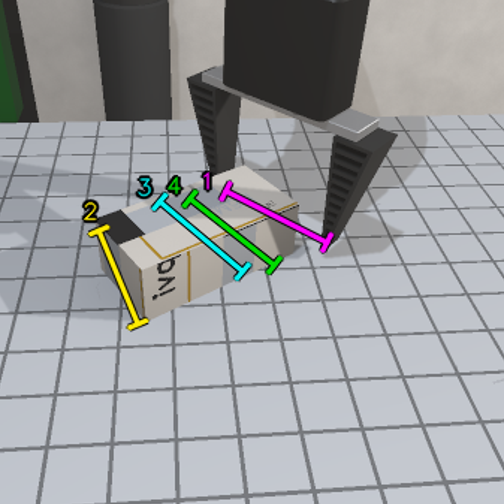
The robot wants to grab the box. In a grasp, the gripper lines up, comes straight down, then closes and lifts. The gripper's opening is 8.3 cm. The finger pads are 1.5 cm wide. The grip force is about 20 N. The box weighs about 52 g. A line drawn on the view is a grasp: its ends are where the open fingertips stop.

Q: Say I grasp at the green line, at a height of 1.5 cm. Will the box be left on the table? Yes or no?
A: No
